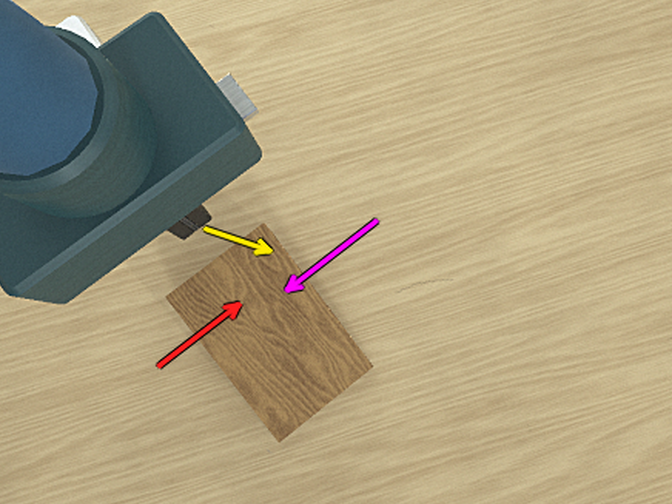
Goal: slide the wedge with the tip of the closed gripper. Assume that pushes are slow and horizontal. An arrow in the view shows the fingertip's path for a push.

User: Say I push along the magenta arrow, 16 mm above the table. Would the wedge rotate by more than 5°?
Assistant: No

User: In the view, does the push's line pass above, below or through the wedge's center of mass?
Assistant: Through it

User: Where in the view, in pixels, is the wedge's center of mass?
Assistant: (259, 313)

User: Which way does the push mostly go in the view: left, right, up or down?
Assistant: left
